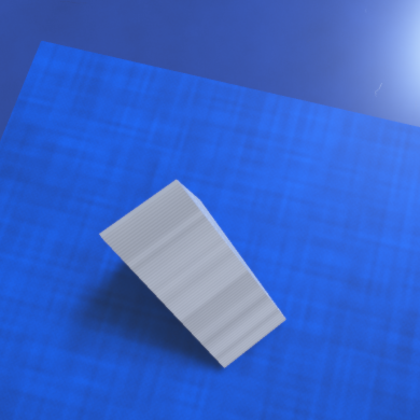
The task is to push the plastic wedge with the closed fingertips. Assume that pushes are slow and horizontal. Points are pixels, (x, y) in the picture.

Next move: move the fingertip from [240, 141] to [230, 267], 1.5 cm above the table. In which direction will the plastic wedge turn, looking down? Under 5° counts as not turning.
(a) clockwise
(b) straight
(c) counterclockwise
a
